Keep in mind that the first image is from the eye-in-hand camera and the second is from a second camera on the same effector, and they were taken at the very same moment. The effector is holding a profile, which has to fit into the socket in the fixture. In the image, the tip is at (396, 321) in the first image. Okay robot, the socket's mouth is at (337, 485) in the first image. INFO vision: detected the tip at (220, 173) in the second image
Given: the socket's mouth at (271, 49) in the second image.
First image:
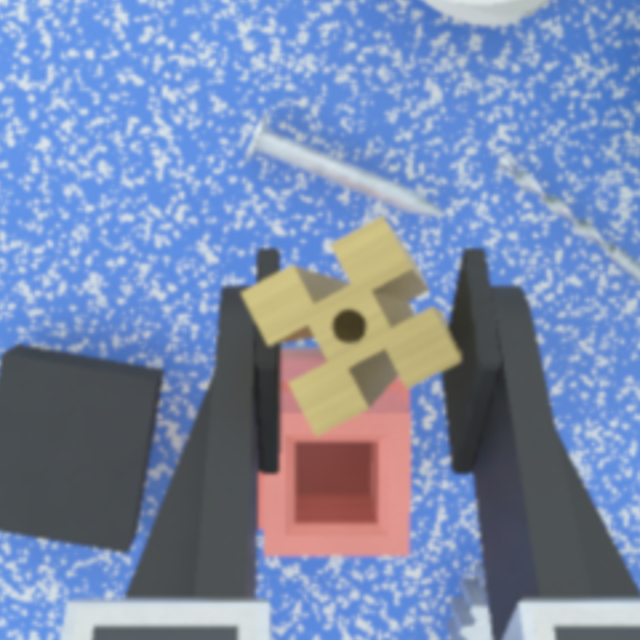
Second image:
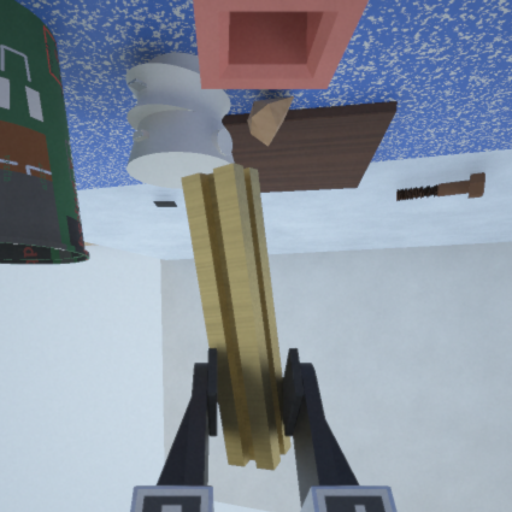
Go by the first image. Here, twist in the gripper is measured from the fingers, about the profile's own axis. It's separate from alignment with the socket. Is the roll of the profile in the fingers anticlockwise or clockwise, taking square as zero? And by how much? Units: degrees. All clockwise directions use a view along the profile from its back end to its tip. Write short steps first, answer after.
Across its tip, its midline runs from (375, 282) to (417, 360)
Square in the fingers, that would run from (396, 276) to (396, 365)
So it's rolled about 28° anticlockwise
Answer: 28° anticlockwise
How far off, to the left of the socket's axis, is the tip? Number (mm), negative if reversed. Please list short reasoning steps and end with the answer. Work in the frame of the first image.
Tip at (396, 321), socket at (337, 485)
Gap along the axis ≈ 11.2 mm
Pushed straight in, it lands at (390, 313)
Its miss has a component of 52.1 px to the right
Scale that way ≈ 5.51 px/mm
Offset = 52.1 / 5.51 = 9.5 mm
Answer: -9.5
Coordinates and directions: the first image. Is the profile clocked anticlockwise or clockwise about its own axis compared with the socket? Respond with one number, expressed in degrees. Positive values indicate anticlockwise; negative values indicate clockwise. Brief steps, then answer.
Across its tip, its midline runs from (375, 282) to (417, 360)
Matched to the socket, that would run from (397, 276) to (396, 365)
So it's rolled about 29° anticlockwise
Answer: +29
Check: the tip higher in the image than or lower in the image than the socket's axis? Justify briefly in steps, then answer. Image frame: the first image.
Tip at (396, 321), socket at (337, 485)
Gap along the axis ≈ 11.2 mm
Pushed straight in, it lands at (390, 313)
Its miss has a component of 172.4 px toward the top of the picture
Scale that way ≈ 5.43 px/mm
Offset = 172.4 / 5.43 = 31.7 mm
Answer: Higher
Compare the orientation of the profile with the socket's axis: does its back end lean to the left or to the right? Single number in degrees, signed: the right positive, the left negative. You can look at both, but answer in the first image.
-9
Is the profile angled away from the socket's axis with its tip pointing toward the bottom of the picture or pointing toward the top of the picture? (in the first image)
Down
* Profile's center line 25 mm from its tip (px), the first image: (387, 322)
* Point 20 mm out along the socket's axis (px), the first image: (342, 520)
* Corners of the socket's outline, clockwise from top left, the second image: (229, 19), (325, 19), (305, 74), (228, 74)
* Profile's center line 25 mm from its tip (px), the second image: (234, 270)
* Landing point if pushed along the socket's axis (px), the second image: (220, 127)
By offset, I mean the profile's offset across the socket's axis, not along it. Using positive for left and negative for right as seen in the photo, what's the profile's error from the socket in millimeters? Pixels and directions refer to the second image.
+10.8 mm
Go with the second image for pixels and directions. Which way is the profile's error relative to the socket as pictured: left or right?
Left
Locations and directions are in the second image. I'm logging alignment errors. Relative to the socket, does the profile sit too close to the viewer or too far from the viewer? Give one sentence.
It sits too far from the viewer.
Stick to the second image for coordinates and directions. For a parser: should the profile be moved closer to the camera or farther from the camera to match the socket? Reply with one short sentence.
It should be moved closer to the camera.
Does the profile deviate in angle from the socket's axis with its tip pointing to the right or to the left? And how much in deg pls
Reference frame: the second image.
8° left
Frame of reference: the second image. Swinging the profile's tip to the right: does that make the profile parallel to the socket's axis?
Yes
